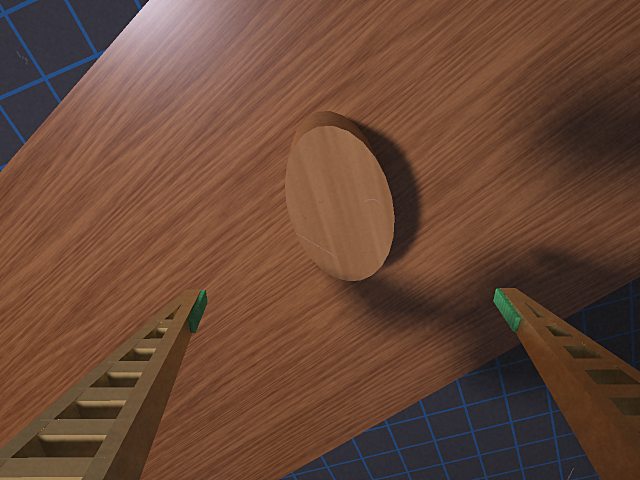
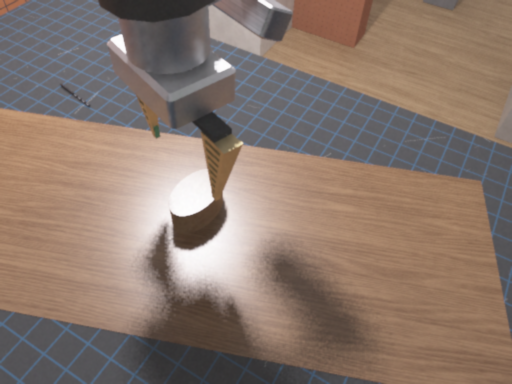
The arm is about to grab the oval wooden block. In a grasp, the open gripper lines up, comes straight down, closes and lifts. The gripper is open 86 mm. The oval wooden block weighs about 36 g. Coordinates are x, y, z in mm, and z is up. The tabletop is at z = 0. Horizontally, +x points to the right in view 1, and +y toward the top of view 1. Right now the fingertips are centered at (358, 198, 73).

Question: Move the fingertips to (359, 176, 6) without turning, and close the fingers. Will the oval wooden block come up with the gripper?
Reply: No.

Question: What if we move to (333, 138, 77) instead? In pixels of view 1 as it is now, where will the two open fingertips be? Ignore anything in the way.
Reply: (155, 443) and (396, 441)

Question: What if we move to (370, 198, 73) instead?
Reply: (250, 295) and (536, 294)

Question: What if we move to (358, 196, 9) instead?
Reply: (242, 216) and (437, 216)

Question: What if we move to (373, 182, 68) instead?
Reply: (263, 328) and (524, 326)

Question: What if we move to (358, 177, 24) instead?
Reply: (240, 271) and (441, 270)

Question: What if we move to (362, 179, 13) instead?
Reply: (253, 255) and (445, 254)

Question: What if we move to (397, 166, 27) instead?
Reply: (331, 296) and (528, 295)
